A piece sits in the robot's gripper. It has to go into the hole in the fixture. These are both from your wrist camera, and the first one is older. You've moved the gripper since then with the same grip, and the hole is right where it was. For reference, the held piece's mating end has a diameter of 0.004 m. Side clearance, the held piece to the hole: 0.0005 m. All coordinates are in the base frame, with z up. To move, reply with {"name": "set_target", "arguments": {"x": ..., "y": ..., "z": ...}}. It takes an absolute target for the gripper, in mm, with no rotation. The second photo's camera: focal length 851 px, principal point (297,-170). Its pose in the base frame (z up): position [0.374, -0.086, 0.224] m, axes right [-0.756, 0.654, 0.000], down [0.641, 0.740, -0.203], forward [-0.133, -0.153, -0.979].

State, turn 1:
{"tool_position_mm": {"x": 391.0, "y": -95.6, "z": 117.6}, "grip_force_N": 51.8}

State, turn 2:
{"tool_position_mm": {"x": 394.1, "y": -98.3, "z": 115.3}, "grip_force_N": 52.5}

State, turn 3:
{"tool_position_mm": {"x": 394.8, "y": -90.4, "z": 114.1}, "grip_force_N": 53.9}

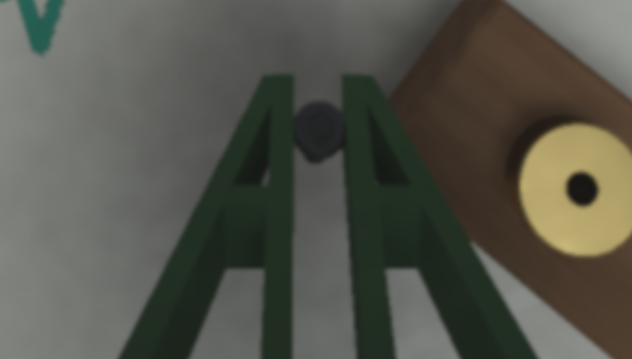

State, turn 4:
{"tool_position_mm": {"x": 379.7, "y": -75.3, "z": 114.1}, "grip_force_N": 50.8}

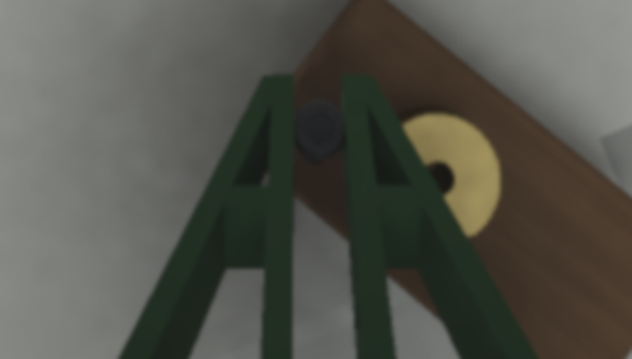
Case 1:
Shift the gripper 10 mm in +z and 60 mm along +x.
{"name": "set_target", "arguments": {"x": 439.7, "y": -75.3, "z": 124.1}}
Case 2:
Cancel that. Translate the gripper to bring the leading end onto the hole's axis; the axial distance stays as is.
{"name": "set_target", "arguments": {"x": 369.3, "y": -59.1, "z": 114.1}}
